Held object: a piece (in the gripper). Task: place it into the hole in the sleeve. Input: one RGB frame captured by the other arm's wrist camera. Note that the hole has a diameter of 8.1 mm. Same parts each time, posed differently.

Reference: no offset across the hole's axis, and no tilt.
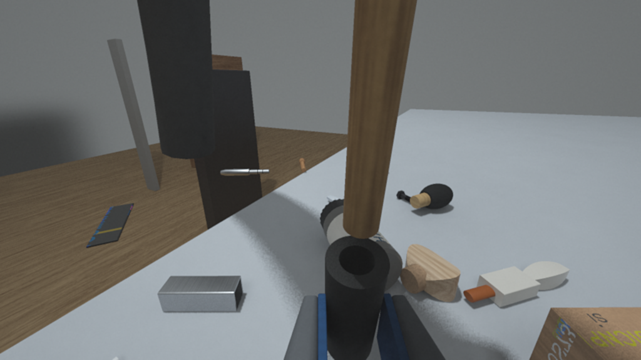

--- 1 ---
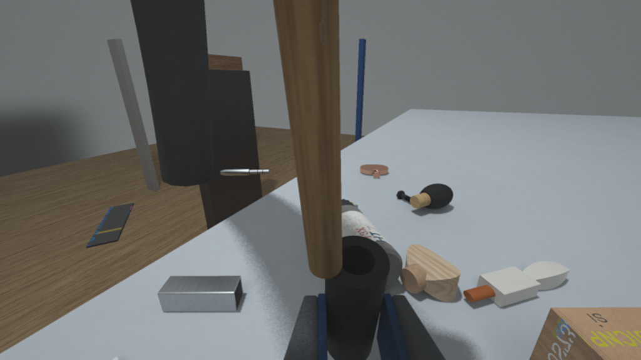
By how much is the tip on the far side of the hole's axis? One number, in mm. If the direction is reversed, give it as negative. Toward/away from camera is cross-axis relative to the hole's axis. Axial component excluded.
-2.8
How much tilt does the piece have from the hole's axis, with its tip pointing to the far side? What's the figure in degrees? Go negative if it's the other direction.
1
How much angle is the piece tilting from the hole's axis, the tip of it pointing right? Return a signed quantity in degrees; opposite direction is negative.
3
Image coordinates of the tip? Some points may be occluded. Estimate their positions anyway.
(325, 266)
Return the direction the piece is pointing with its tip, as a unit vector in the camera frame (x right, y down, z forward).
[0.07, 0.82, 0.57]

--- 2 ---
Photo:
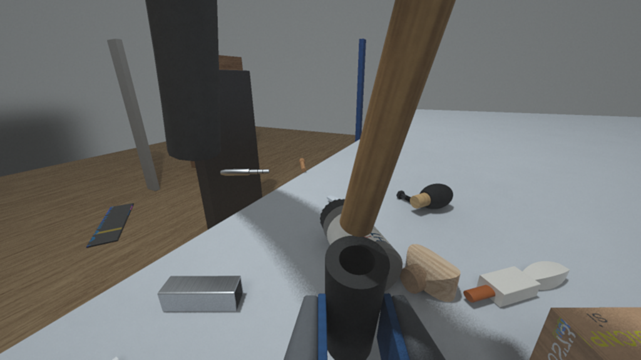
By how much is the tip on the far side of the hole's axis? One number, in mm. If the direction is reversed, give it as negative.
2.8
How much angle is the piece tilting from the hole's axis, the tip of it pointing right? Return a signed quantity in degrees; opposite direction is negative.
-8
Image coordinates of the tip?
(355, 226)
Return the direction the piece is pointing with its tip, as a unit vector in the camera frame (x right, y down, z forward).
[-0.13, 0.82, 0.56]

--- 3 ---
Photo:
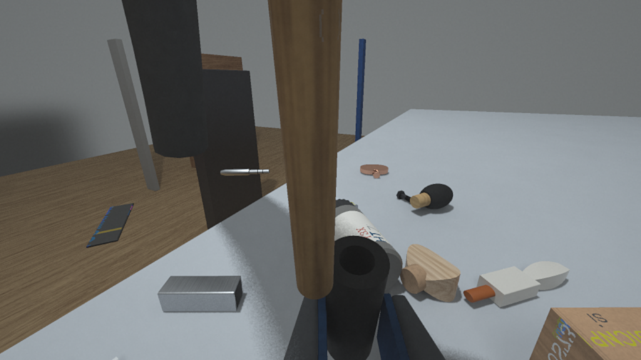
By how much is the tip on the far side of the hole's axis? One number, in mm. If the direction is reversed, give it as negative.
-7.7
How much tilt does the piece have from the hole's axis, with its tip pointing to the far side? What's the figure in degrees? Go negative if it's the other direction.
0
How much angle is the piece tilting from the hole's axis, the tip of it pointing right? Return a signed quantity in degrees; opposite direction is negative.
0
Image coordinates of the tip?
(314, 284)
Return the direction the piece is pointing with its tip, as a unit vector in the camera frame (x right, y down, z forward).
[0.02, 0.83, 0.55]

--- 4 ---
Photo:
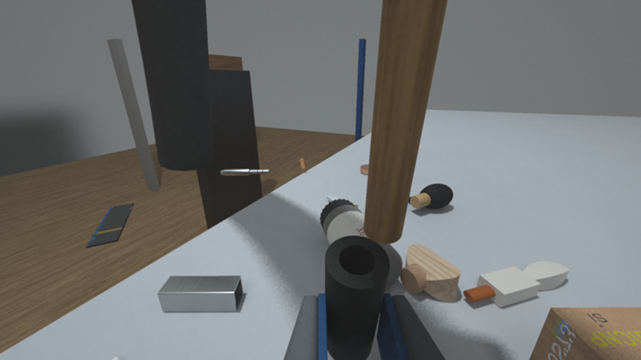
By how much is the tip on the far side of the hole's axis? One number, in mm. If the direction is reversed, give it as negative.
-0.9
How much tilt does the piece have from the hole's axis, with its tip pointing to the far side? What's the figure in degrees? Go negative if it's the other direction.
-2
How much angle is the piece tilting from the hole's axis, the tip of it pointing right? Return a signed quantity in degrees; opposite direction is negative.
2
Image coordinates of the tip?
(382, 232)
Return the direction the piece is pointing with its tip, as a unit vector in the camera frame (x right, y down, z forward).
[0.03, 0.85, 0.52]

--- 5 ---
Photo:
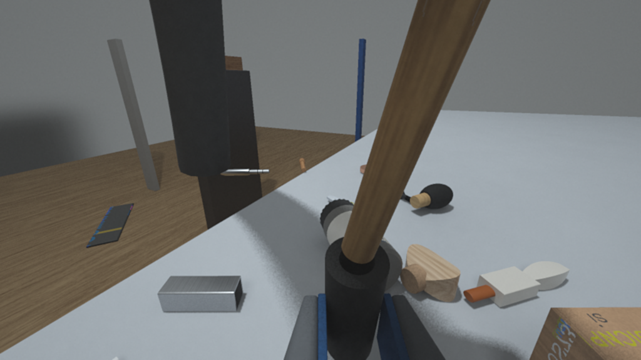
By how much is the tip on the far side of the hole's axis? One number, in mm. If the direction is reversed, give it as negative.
-0.2
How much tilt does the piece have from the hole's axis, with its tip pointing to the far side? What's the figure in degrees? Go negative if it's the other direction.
2
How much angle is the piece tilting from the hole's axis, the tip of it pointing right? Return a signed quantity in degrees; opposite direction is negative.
-9
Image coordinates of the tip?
(357, 251)
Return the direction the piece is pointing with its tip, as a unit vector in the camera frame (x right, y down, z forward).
[-0.14, 0.79, 0.60]
